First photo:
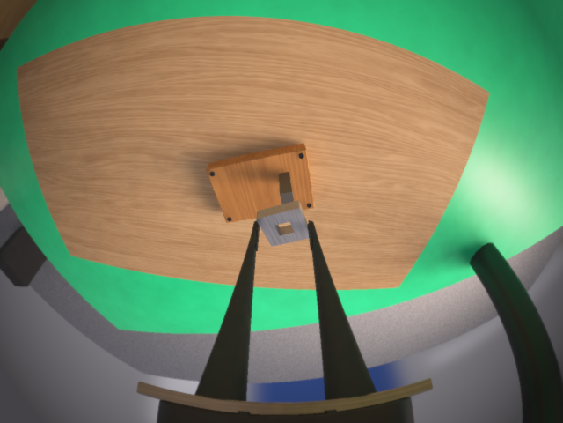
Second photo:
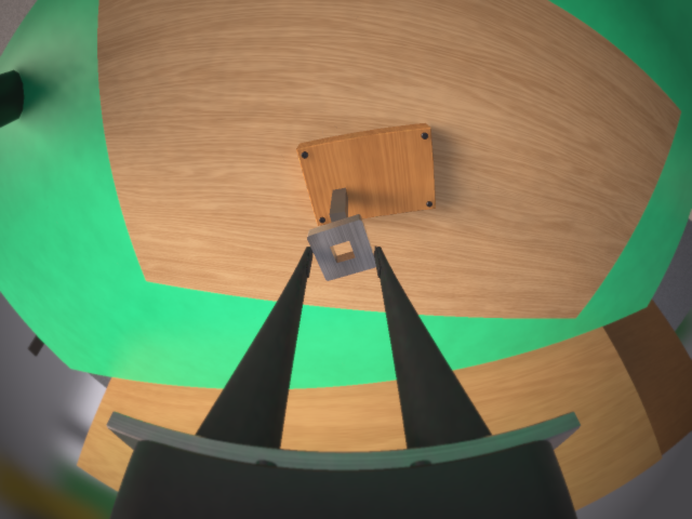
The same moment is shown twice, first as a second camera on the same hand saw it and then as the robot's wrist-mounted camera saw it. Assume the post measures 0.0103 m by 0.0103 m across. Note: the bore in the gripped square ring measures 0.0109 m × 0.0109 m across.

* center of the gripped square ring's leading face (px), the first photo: (284, 220)
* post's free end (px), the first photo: (286, 198)
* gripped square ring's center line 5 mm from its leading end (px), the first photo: (284, 225)
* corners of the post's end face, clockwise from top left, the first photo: (279, 194), (292, 191), (294, 202), (282, 204)
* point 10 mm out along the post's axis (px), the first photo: (287, 204)
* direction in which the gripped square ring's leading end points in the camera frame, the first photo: [0.00, -0.66, 0.75]
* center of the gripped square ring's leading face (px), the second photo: (342, 245)
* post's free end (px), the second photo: (338, 219)
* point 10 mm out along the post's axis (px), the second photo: (338, 227)
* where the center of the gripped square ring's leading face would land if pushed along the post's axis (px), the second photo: (343, 219)
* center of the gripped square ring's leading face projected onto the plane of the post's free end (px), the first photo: (282, 198)

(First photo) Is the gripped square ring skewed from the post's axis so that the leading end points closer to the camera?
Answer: yes

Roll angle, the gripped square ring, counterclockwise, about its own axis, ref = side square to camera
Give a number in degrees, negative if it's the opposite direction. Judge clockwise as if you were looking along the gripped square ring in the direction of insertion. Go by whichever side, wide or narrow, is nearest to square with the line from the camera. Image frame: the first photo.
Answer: +17

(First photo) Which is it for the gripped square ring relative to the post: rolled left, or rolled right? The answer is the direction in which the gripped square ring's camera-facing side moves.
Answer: left

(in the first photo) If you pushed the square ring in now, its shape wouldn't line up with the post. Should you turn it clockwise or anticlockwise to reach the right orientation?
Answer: Turn it clockwise.

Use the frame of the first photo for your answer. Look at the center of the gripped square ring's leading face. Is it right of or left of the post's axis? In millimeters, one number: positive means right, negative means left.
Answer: -3.4

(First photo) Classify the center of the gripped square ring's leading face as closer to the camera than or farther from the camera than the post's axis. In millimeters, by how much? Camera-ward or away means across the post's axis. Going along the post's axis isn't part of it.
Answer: farther, 0.3 mm

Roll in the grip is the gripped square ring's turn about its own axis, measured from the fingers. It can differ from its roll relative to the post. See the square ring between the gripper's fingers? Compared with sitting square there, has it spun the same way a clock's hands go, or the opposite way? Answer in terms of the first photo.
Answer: It has spun the opposite way to a clock's hands, by 19°.

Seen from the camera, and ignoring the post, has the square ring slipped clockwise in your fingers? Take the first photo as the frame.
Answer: No

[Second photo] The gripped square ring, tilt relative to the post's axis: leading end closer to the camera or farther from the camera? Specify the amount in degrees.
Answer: farther, 7 deg

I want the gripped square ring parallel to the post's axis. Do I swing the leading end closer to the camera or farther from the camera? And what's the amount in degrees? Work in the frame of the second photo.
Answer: closer, 7 deg
